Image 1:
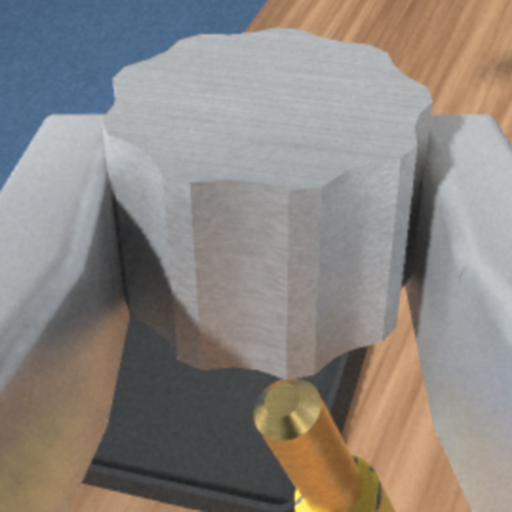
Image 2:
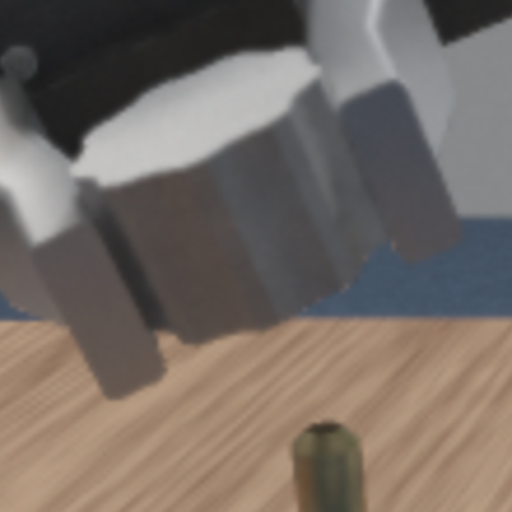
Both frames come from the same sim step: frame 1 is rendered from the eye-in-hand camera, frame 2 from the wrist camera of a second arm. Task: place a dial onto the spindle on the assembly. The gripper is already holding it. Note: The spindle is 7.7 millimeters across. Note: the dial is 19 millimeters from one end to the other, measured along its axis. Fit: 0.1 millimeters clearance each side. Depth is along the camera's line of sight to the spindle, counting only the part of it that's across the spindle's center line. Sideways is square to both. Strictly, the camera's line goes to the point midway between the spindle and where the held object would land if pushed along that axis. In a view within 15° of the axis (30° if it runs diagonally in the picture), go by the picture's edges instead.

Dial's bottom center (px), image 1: [267, 273]
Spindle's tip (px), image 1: [282, 399]
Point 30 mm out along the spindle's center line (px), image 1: [176, 218]
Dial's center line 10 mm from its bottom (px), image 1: [267, 187]
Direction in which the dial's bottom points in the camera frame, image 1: [0.00, 0.83, 0.55]
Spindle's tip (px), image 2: [324, 427]
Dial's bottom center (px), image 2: [267, 272]
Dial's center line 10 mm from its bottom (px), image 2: [229, 190]
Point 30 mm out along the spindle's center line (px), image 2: [296, 155]
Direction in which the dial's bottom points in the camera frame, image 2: [0.36, 0.72, 0.59]
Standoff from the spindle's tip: 1.8 cm
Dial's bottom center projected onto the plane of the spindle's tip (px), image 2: [286, 438]
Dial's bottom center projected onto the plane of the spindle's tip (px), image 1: [320, 377]
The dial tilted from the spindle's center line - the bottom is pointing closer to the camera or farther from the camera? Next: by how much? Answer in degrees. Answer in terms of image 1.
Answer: 2 degrees closer
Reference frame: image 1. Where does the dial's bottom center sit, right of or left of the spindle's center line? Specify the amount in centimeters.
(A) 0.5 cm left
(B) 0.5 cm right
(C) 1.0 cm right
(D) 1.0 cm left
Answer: B
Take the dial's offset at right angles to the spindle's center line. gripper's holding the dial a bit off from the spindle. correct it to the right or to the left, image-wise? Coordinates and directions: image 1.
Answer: to the left
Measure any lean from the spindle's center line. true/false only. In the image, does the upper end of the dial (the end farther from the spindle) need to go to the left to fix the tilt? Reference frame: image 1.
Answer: true
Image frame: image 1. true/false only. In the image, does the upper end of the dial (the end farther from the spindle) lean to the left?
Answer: false
